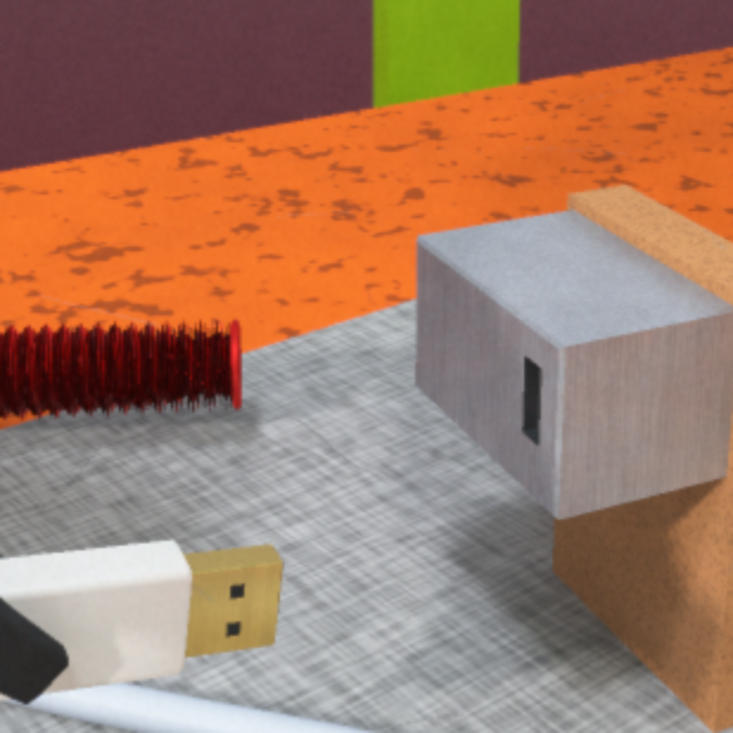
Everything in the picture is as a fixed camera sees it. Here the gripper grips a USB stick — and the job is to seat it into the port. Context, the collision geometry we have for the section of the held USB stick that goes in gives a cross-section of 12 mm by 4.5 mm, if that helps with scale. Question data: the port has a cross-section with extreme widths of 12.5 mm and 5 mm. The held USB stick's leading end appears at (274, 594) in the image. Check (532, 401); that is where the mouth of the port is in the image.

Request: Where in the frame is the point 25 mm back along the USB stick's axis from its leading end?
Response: (71, 620)

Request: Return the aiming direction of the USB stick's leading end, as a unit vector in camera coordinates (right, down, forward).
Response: [0.91, -0.02, 0.42]

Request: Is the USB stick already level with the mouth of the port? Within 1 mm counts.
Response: no

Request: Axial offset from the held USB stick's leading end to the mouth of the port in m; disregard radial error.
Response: 0.0457 m

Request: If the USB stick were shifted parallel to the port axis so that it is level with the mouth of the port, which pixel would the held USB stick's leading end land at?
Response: (590, 512)

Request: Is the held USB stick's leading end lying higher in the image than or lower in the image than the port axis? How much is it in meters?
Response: lower, 0.0167 m

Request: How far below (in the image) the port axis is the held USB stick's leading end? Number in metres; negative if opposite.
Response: 0.0167

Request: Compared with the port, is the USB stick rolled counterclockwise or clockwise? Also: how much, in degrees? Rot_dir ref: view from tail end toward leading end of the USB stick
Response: clockwise, 1°

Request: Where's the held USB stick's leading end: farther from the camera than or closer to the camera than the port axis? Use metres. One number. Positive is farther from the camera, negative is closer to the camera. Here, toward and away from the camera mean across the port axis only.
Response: -0.0091

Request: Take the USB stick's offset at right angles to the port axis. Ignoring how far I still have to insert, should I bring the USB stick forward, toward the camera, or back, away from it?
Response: I should bring it back.

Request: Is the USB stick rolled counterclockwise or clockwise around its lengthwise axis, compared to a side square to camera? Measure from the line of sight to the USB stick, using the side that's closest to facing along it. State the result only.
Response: clockwise

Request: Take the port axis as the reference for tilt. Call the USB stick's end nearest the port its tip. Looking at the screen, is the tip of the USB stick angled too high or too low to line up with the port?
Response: Too low
